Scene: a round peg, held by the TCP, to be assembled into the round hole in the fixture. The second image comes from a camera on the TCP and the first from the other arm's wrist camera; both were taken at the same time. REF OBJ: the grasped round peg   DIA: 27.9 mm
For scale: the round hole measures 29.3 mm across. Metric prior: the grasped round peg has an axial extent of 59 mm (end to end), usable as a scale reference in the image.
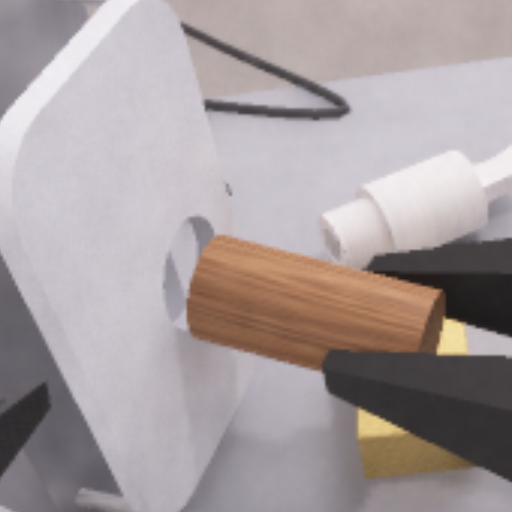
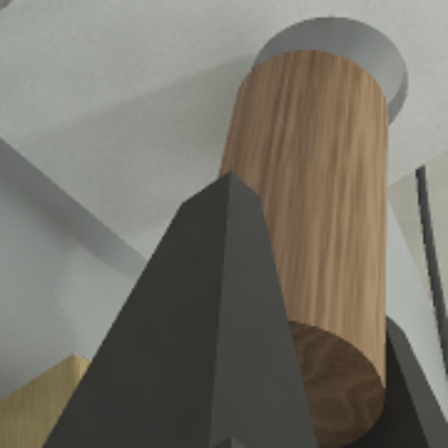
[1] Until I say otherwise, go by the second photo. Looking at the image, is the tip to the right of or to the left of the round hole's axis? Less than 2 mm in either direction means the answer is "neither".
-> left

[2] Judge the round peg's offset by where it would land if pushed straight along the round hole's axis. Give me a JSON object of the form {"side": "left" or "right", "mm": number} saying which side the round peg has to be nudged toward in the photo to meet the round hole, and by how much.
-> {"side": "right", "mm": 3.5}

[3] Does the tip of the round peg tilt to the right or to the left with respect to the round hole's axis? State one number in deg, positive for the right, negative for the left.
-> +6

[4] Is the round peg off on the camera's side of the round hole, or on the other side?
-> the other side

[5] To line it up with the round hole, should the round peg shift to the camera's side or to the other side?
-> the camera's side
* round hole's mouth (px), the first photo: [192, 272]
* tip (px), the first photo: [211, 287]
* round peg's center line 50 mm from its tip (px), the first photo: [396, 335]
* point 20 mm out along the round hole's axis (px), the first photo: [265, 284]
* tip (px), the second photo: [311, 113]
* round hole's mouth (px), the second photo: [328, 85]
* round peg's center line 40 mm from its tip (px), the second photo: [291, 281]
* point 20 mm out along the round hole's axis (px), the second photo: [333, 152]
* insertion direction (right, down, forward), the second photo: [-0.01, -0.48, 0.87]
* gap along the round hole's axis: 4.0 mm
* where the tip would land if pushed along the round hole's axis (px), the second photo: [310, 100]
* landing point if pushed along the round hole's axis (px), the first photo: [197, 284]
